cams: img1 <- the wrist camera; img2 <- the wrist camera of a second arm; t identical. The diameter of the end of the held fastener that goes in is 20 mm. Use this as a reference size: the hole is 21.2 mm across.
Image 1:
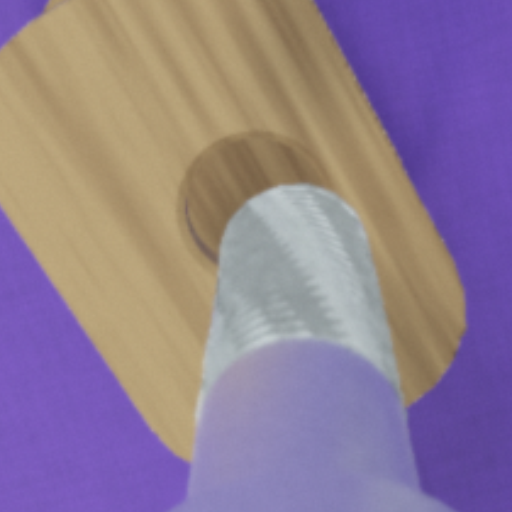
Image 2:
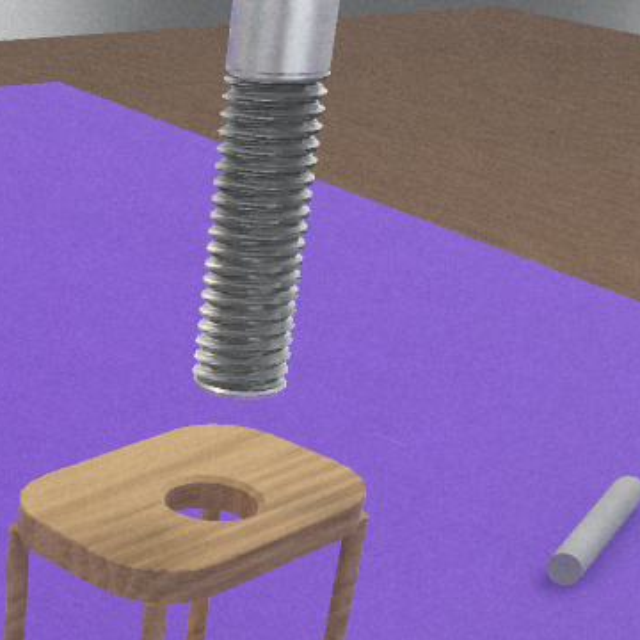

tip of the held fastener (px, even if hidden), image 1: [295, 256]
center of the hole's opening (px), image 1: [256, 211]
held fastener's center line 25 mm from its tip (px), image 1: [297, 314]
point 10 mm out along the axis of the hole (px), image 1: [258, 228]
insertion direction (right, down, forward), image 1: [-0.06, -0.40, 0.91]
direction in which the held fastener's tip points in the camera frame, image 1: [-0.03, -0.40, 0.92]
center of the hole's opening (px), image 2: [211, 497]
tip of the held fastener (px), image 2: [238, 384]
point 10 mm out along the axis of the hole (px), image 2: [216, 456]
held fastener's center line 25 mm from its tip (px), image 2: [253, 266]
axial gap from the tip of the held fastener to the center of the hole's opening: 28.6 mm
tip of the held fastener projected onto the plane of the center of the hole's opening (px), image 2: [222, 505]
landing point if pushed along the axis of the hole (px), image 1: [286, 204]
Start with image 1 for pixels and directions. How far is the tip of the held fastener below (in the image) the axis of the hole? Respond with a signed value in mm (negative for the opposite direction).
-0.9
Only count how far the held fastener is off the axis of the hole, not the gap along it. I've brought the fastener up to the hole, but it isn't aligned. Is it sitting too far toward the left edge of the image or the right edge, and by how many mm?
The right edge, 4.5 mm
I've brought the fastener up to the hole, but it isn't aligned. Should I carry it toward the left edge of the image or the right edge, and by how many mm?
The left edge, 4.5 mm
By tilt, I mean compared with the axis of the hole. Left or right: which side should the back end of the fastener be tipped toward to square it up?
Right
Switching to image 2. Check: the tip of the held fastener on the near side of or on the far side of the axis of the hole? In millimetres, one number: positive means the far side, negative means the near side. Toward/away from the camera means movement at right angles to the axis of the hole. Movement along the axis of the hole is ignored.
-3.9
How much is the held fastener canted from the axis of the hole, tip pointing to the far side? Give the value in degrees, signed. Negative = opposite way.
-2.0
